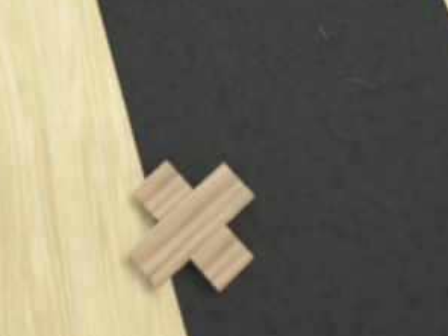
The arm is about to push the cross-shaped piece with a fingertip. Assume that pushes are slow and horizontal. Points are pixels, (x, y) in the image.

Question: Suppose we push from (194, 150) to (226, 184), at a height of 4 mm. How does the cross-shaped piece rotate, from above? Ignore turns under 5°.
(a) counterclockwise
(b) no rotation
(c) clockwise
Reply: c
